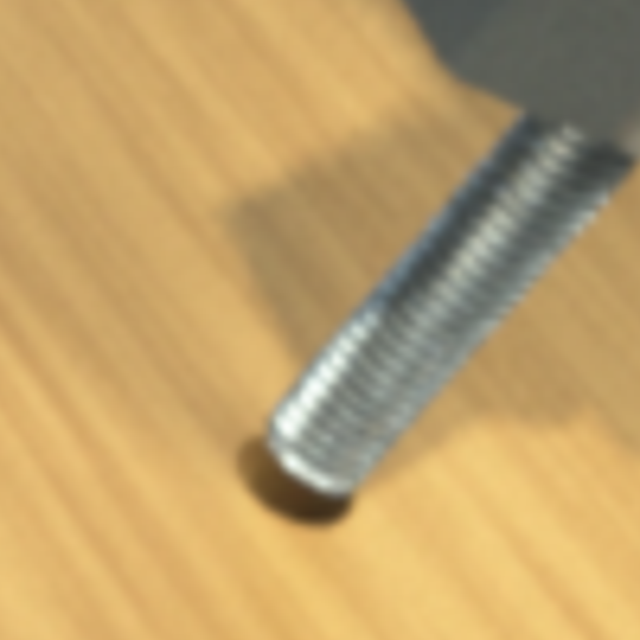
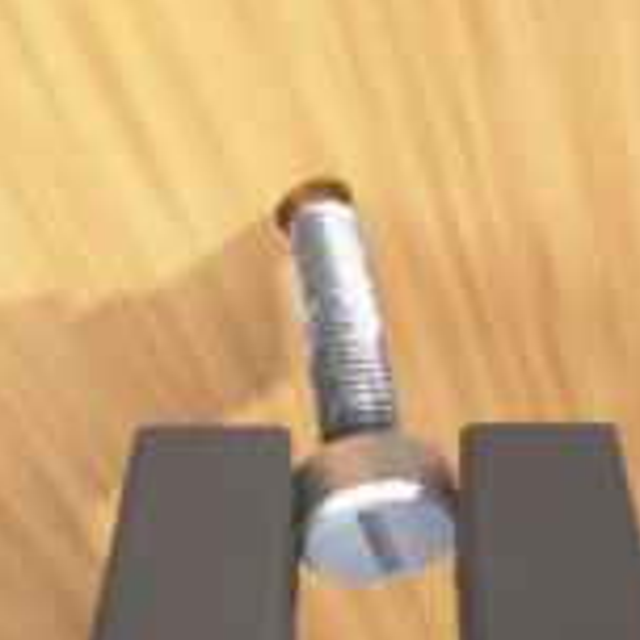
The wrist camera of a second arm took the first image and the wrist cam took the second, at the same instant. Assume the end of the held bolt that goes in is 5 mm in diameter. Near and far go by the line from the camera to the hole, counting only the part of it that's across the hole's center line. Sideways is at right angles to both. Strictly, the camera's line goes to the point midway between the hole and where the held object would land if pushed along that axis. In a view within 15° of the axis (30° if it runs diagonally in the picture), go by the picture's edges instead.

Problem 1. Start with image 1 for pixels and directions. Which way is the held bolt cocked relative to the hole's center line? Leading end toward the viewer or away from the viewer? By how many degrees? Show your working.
If it were straight, the held bolt would be seen about 52° from end-on
It's seen about 59° from end-on
Its back end leans 59 - 52 = 7° away from the viewer, so its leading end points toward the viewer
=> 7 degrees toward
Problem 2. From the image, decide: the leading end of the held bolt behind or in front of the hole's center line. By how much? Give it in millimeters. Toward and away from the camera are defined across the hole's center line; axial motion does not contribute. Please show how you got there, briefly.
Image 1: leading end at [311, 450], hole at [295, 480]
Image 2: leading end at [323, 226], hole at [314, 208]
Let g be the gap along the axis, d the offset away from image 1's camera, and s the offset to the right in image 1
s ≈ 0.0 mm
In image 1 it looks 1.4 mm out along the axis: 0.78 g + 0.63 d = 1.4
In image 2 it looks 0.1 mm across the axis (right is positive): -0.84 d - 0.54 s = 0.1
Solving: g = 1.9 mm, d = -0.1 mm
=> 0.1 mm in front
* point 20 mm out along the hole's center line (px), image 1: [497, 133]
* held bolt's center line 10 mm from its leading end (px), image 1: [449, 290]
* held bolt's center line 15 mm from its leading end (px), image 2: [354, 399]
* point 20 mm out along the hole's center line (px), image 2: [419, 429]
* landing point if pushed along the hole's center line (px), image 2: [314, 208]
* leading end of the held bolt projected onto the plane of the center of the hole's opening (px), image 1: [294, 480]
